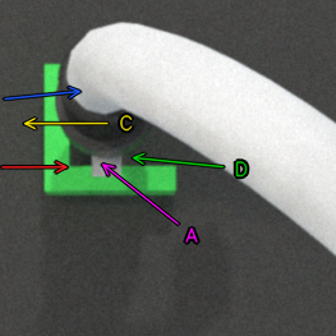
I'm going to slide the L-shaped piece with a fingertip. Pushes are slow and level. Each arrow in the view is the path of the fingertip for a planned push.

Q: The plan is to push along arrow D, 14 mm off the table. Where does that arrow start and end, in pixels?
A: From (223, 166) to (133, 157)

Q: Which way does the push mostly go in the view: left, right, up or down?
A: left

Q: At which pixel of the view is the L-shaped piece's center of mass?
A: (87, 153)

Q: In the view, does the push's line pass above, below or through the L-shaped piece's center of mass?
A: Through it

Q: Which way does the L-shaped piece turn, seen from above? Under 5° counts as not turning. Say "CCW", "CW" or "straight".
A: straight
